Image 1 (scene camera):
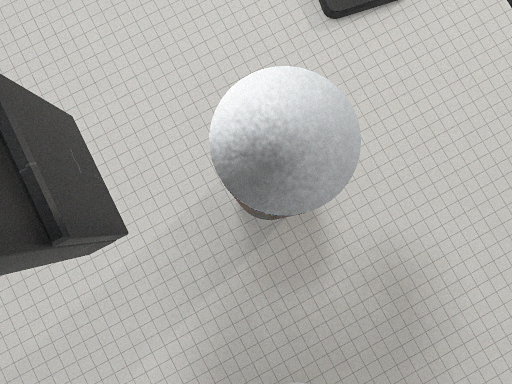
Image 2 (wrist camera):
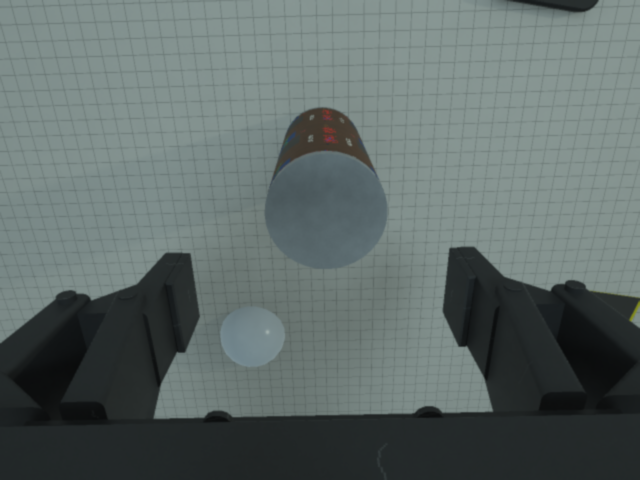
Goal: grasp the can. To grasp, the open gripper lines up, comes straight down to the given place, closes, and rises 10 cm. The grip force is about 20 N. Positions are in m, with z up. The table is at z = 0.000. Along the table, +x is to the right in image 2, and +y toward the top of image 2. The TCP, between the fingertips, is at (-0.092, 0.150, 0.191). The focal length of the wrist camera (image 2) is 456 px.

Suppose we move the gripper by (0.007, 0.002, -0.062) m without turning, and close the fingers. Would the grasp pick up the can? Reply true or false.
true

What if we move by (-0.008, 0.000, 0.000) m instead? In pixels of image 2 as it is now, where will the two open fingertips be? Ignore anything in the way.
(170, 285) and (420, 280)

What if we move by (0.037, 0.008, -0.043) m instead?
(312, 212) and (511, 208)
